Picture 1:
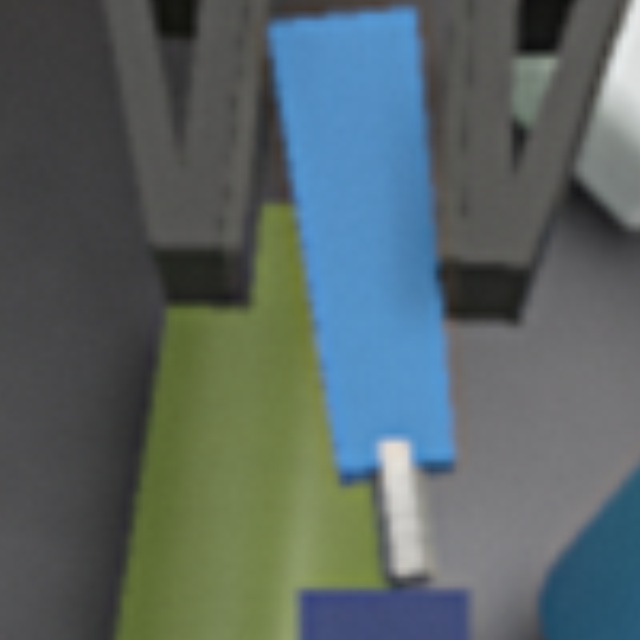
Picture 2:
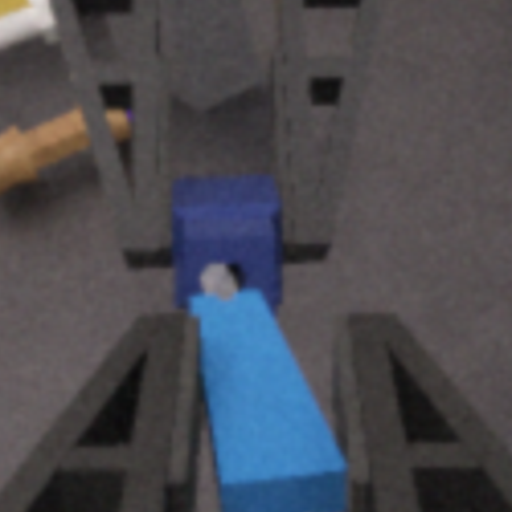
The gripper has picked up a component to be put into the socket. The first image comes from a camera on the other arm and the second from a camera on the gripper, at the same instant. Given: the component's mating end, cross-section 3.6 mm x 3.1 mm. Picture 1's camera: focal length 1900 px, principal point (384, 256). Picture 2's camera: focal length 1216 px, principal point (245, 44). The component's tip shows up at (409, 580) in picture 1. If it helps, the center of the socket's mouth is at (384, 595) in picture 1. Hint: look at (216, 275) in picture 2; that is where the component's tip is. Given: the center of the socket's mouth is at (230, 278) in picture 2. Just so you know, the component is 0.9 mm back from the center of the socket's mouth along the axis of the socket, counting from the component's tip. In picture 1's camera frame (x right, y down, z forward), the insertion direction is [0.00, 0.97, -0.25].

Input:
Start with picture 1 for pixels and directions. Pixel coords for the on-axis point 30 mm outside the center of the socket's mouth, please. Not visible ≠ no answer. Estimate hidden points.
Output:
(384, 149)
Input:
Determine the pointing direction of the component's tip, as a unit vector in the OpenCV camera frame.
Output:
[0.11, 0.90, -0.42]
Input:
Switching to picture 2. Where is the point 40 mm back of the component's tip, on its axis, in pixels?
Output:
(283, 490)
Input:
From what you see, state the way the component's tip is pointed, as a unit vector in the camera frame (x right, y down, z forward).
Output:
[-0.16, -0.27, 0.95]
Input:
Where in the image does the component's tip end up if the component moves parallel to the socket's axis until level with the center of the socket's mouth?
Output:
(215, 273)
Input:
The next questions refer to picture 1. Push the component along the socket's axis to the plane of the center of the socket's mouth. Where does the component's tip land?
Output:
(409, 594)
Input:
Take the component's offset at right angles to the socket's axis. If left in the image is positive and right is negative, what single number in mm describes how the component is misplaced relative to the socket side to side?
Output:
-2 mm
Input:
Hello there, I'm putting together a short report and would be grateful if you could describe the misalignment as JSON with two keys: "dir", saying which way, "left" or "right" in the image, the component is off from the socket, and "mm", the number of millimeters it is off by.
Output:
{"dir": "right", "mm": 2}
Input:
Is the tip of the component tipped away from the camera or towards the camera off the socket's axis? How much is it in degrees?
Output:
towards, 10.2°
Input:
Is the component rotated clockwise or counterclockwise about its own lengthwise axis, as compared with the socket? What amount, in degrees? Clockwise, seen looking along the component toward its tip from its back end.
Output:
Unclear from this view: somewhere between 6.0° clockwise and 26.0° counterclockwise. I'd look again from closer, or from another side.
